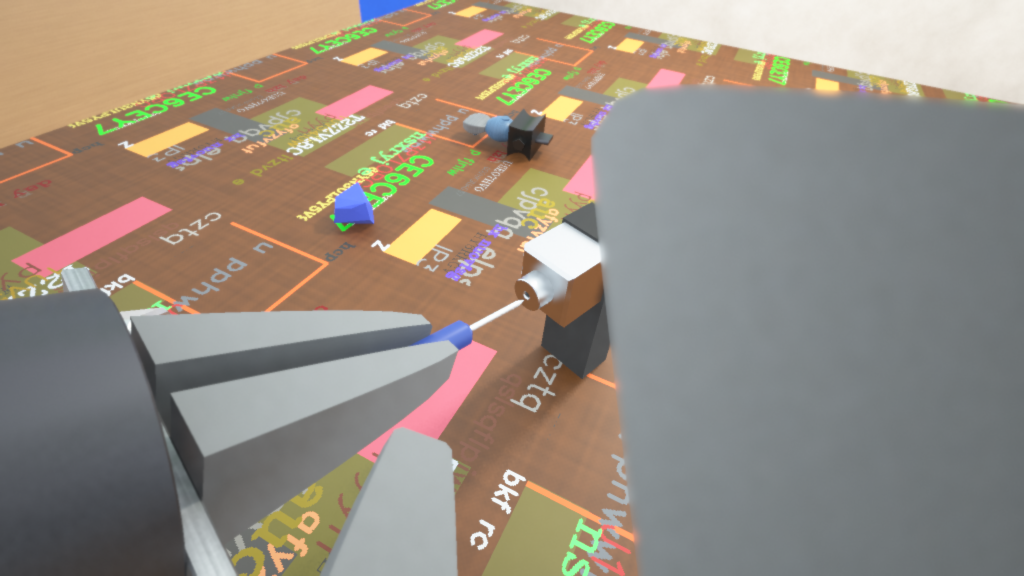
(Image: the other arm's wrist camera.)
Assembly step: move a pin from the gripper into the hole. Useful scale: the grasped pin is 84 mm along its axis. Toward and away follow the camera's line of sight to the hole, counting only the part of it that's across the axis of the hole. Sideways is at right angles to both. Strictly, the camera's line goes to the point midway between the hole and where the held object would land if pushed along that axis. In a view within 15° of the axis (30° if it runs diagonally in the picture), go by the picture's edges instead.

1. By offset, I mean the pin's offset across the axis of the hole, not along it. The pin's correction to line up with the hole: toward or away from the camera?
Away
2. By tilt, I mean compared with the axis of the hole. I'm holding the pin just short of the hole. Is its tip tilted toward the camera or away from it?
Away from the camera.
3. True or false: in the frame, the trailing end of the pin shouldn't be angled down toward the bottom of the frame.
False
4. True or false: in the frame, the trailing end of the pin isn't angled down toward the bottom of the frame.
True
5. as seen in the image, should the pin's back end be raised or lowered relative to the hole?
it should be lowered.
